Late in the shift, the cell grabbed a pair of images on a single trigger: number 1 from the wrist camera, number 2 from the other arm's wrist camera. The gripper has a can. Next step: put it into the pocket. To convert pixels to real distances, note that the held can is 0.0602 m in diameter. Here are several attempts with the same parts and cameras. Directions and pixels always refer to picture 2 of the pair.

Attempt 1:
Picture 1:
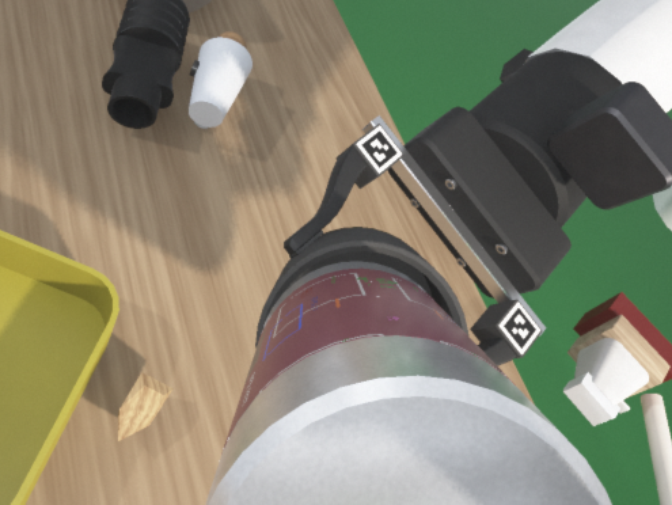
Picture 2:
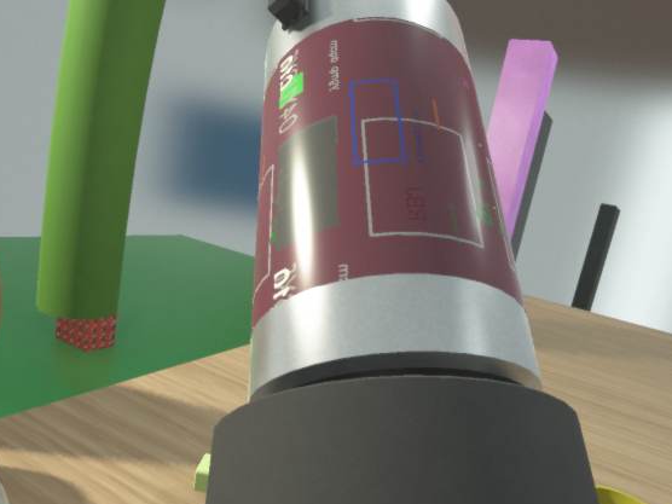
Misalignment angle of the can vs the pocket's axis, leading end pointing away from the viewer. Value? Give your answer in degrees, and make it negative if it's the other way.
2
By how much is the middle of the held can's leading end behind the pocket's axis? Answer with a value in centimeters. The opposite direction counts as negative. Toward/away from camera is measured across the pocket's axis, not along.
0.3
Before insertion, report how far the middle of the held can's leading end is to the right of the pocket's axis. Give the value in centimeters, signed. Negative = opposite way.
0.1
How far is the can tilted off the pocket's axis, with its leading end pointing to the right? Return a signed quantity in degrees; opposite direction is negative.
1

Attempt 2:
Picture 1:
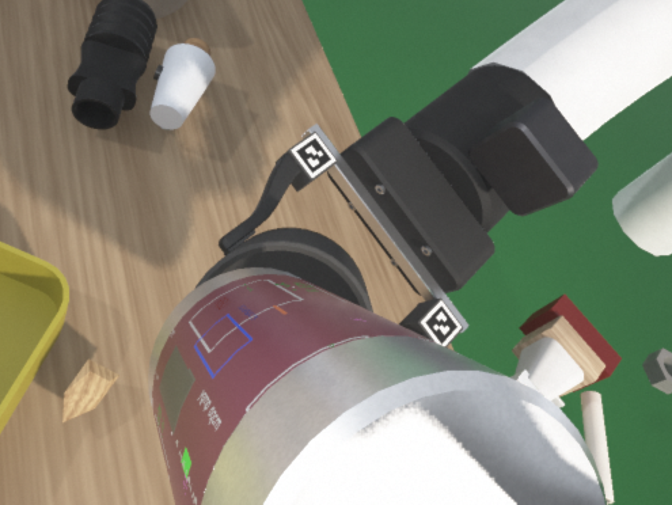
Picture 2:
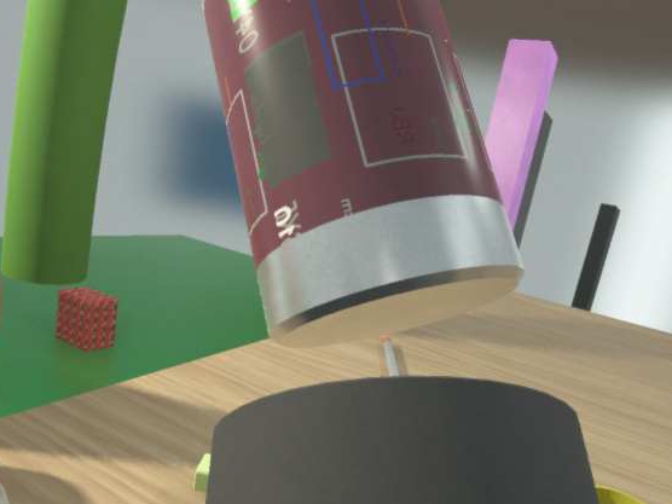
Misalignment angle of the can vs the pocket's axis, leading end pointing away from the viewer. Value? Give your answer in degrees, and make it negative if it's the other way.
19
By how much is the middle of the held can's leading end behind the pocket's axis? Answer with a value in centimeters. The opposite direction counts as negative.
0.5
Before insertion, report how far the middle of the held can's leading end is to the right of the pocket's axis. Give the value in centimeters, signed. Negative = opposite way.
0.3
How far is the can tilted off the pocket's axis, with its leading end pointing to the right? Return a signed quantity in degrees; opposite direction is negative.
10
